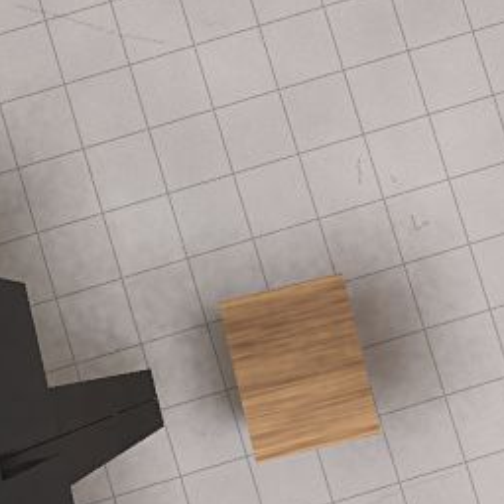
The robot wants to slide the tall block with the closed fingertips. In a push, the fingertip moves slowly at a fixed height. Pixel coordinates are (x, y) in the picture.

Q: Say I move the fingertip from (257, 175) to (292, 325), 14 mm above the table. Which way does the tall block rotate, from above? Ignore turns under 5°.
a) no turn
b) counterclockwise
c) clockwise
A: a
